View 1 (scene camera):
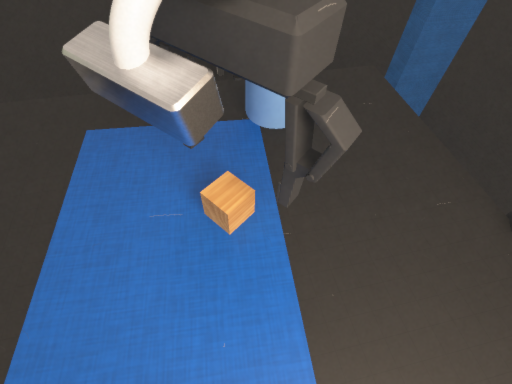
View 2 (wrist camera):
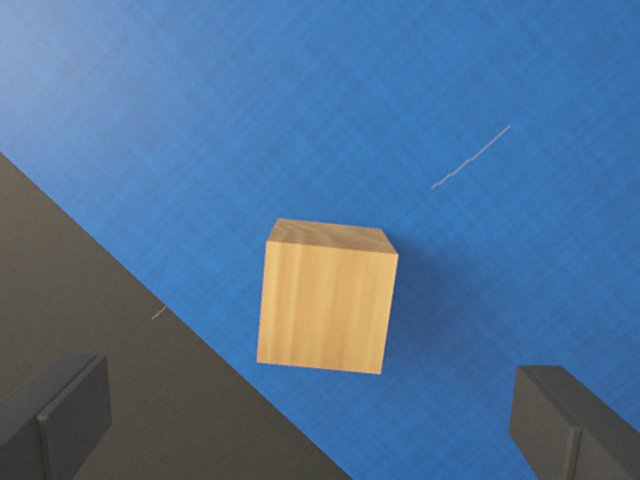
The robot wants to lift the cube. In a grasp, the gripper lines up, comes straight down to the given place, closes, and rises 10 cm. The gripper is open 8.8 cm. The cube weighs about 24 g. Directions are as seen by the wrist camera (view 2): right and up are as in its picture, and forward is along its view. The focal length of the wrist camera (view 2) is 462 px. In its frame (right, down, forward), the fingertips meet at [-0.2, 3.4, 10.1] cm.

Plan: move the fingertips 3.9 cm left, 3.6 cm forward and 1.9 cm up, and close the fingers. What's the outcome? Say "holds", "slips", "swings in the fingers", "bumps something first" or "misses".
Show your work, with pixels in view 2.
Open fingertips: [33, 287] and [330, 294]
Their height above the table: 1.9 cm
Way in: a finger hits the cube at [334, 285].
Answer: bumps something first
